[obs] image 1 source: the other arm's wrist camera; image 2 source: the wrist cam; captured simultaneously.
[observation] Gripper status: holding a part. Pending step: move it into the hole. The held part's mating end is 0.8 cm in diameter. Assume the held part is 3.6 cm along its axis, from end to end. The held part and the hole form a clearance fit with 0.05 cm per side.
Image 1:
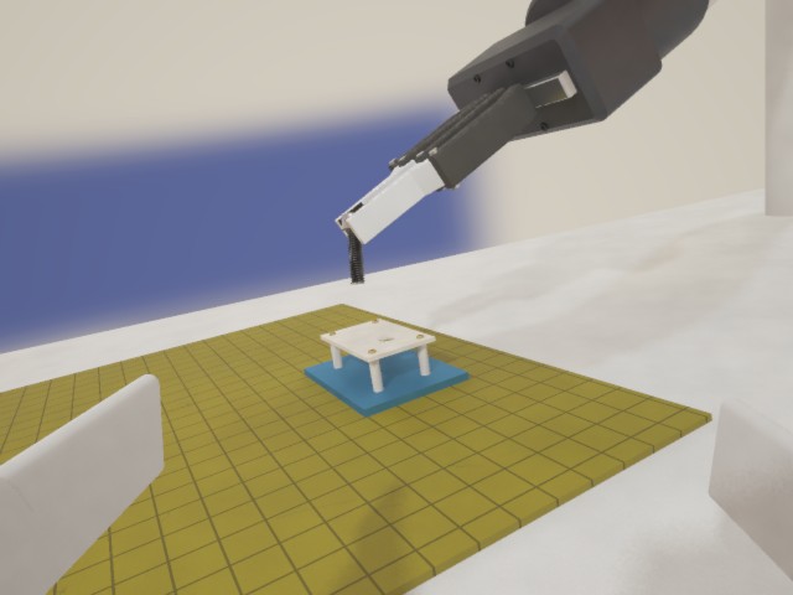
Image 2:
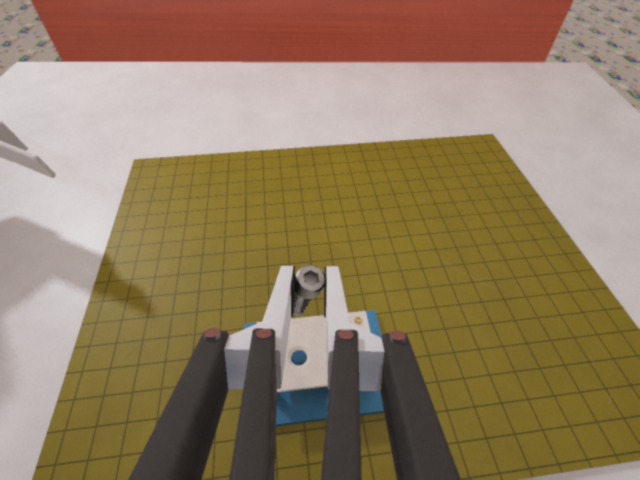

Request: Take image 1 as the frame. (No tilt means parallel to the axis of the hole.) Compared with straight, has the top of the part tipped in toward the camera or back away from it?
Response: It has tipped 14 degrees back away from the camera.

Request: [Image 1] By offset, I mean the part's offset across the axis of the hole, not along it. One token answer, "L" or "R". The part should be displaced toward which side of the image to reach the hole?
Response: R

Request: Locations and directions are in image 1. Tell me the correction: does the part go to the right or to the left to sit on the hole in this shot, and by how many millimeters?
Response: To the right, 10.6 millimeters

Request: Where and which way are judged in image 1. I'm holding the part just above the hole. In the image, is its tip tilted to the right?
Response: No

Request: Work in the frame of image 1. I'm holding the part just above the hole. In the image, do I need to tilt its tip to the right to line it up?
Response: Yes

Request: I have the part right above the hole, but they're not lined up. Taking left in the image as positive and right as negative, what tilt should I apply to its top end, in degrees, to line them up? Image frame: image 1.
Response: 6°

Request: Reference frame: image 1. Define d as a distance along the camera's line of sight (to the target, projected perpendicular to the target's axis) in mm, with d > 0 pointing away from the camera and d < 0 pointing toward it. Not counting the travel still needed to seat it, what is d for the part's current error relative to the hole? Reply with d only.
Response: -3.5

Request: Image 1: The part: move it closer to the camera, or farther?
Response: Farther
